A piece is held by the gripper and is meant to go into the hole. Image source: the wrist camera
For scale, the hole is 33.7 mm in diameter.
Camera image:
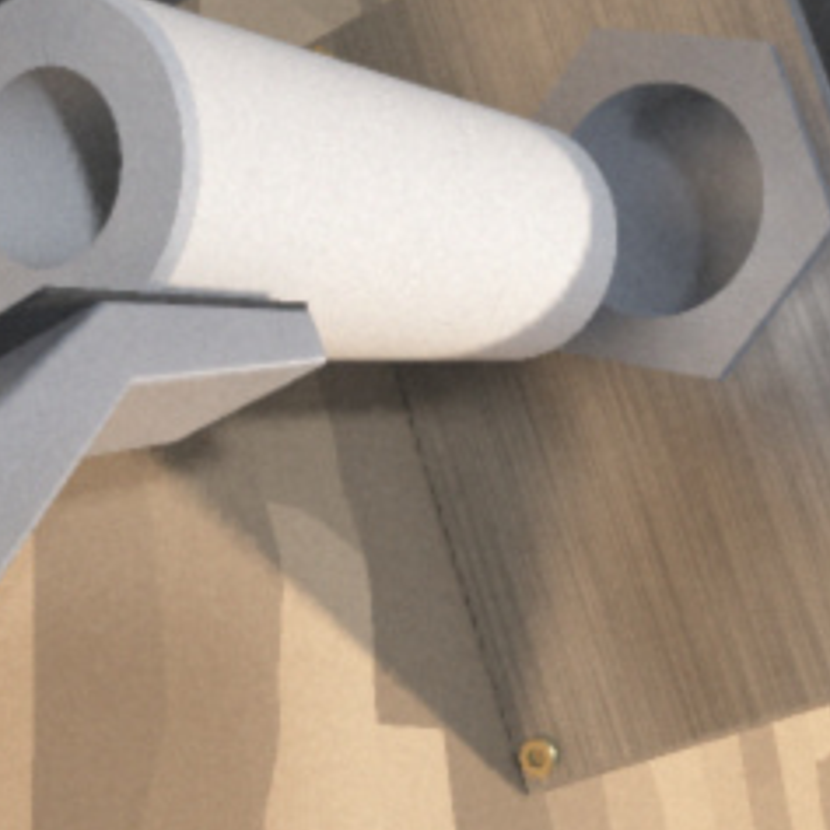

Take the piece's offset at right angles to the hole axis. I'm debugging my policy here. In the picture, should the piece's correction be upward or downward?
Upward
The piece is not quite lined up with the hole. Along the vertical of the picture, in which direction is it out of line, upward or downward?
Downward
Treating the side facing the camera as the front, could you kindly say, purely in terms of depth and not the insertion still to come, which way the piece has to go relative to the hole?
Toward the front
